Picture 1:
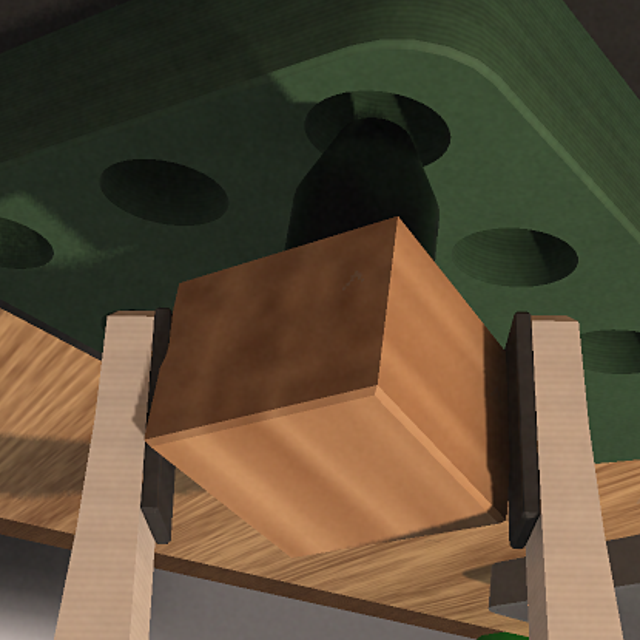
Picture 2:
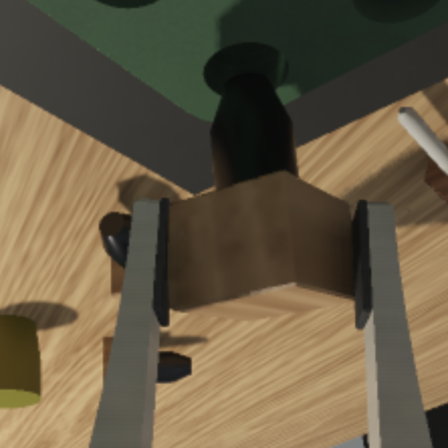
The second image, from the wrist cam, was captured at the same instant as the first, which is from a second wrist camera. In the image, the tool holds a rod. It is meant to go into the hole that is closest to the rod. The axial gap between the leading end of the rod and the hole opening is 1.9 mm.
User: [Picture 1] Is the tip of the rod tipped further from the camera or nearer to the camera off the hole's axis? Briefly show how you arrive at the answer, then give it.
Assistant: If it were straight, the rod would be seen about 58° from end-on
It's seen about 47° from end-on
Its back end leans 58 - 47 = 11° nearer to the camera, so its tip points further from the camera
So: further

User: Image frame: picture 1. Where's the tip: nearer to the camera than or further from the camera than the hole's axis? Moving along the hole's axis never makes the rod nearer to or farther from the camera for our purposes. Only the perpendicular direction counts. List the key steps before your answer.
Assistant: Picture 1: tip at (375, 145), hole at (377, 133)
Picture 2: tip at (247, 83), hole at (246, 72)
Let g be the gap along the axis, d the offset away from picture 1's camera, and s the offset to the right in picture 1
s ≈ -0.1 mm
In picture 1 it looks 1.2 mm out along the axis: 0.85 g + 0.53 d = 1.2
In picture 2 it looks 1.9 mm out along the axis: 0.77 g - 0.64 d - 0.06 s = 1.9
Solving: g = 1.9 mm, d = -0.7 mm
So: nearer

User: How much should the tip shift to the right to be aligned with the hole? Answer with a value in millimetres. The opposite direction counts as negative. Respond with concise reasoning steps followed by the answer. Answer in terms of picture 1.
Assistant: Tip at (375, 145), hole at (377, 133)
Gap along the axis ≈ 1.9 mm
Pushed straight in, it lands at (377, 129)
Its miss has a component of 0.6 px to the left
Scale that way ≈ 9.68 px/mm
Offset = 0.6 / 9.68 = 0.1 mm
So: 0.1
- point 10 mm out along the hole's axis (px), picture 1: (366, 219)
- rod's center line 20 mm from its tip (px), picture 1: (353, 301)
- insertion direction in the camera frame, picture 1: [0.12, -0.94, 0.33]
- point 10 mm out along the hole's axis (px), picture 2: (250, 118)
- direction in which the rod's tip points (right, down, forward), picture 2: [-0.09, -0.97, 0.23]
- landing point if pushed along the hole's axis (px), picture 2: (246, 75)
